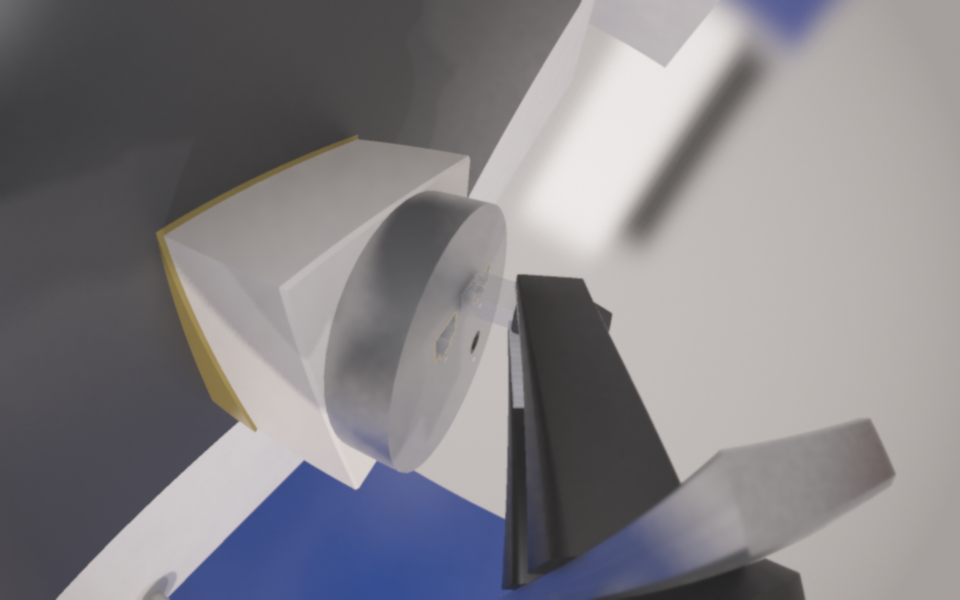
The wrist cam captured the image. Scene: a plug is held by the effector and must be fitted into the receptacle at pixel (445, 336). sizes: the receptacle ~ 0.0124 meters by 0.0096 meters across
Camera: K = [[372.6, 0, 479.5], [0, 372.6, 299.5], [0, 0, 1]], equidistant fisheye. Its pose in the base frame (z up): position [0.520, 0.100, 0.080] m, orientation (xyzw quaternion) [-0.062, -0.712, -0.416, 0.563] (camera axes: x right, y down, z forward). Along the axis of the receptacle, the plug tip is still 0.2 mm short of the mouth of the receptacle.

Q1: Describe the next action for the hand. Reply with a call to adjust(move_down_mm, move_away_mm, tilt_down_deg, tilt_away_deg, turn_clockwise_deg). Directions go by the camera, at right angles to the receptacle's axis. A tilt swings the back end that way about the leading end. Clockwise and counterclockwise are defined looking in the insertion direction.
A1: adjust(13.8, -7.0, 0, 1, 3)

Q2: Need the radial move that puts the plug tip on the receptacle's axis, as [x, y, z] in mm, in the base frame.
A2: [14.5, 5.1, 1.7]

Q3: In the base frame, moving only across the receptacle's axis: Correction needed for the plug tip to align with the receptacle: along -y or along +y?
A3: +y

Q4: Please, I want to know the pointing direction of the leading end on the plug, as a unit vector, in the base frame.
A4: [-0.01, 0.32, -0.95]

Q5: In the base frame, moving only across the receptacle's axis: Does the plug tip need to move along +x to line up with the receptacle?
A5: Yes

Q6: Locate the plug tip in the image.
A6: (468, 290)

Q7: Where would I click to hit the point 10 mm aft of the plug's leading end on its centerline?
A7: (502, 301)

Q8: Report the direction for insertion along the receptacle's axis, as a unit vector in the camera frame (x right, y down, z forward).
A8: [-0.93, -0.29, 0.23]

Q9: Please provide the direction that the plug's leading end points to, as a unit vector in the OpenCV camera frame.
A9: [-0.93, -0.29, 0.24]

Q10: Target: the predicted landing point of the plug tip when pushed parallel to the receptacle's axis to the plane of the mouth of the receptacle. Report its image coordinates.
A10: (468, 290)

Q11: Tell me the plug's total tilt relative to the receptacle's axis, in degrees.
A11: 1
